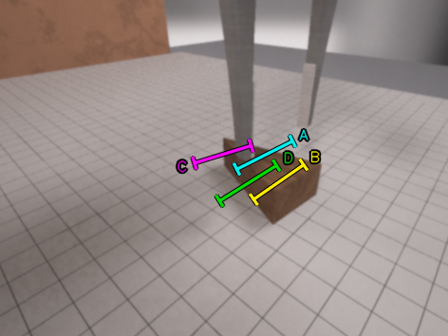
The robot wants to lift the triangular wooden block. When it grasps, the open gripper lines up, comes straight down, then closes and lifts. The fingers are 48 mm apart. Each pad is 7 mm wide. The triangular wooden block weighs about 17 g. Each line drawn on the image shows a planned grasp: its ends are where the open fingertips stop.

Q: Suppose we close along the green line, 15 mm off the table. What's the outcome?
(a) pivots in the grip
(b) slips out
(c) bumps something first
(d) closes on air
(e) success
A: c
